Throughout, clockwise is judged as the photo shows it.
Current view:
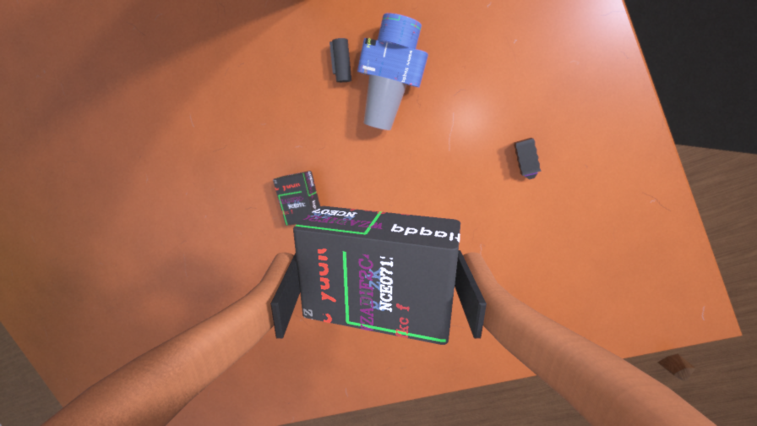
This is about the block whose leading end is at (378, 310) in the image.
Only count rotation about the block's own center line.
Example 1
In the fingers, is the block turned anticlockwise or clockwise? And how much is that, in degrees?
Clockwise, 15 degrees
